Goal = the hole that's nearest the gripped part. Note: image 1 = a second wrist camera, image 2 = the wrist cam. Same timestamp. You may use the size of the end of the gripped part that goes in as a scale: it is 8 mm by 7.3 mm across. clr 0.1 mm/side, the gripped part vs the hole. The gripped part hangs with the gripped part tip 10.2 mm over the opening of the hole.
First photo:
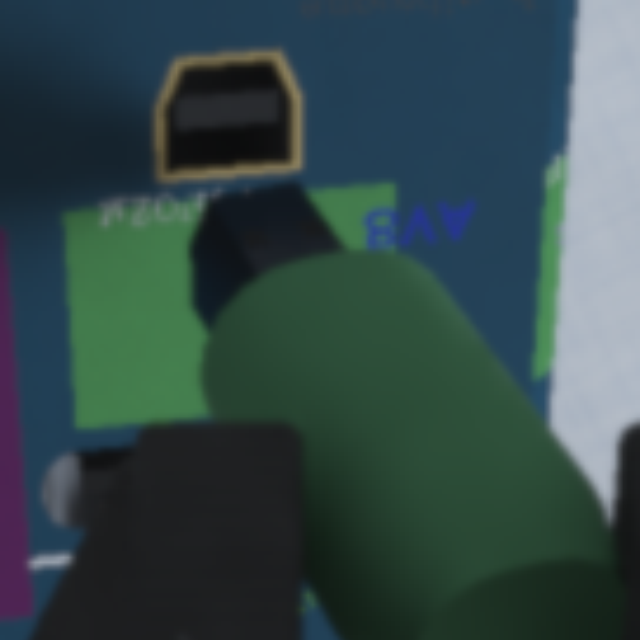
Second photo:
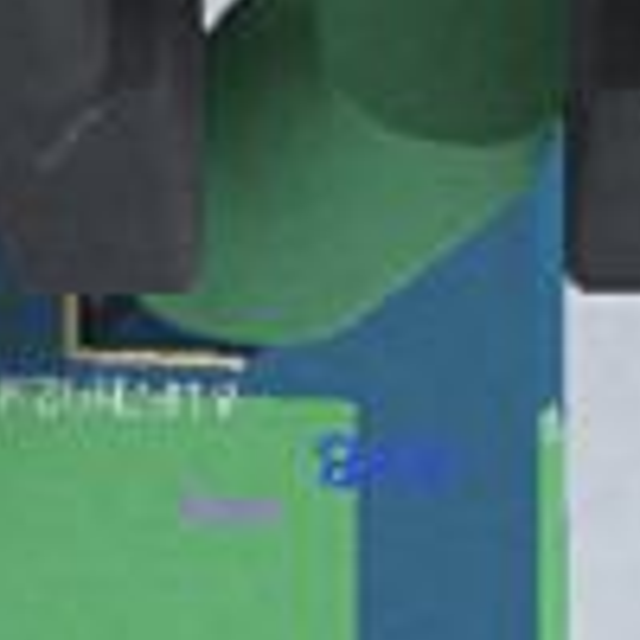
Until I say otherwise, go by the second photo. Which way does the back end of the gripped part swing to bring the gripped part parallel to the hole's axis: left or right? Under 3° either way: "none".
Left
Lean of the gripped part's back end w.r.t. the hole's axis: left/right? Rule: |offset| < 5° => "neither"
Right
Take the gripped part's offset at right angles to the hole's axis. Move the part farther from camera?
Yes
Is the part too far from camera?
No
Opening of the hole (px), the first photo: (228, 115)
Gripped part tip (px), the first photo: (251, 239)
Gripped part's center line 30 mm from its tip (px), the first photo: (449, 536)
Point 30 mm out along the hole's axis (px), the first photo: (315, 383)
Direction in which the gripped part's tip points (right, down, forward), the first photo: [-0.34, -0.50, 0.79]
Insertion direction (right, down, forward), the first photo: [-0.17, -0.52, 0.84]
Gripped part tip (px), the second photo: (173, 283)
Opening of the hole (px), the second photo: (155, 285)
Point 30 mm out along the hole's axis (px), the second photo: (229, 94)
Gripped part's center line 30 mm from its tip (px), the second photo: (376, 96)
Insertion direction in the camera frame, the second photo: [-0.17, 0.17, 0.97]
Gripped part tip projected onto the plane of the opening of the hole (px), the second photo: (151, 338)
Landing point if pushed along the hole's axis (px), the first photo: (226, 157)
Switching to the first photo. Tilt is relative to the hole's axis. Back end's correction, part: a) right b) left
b
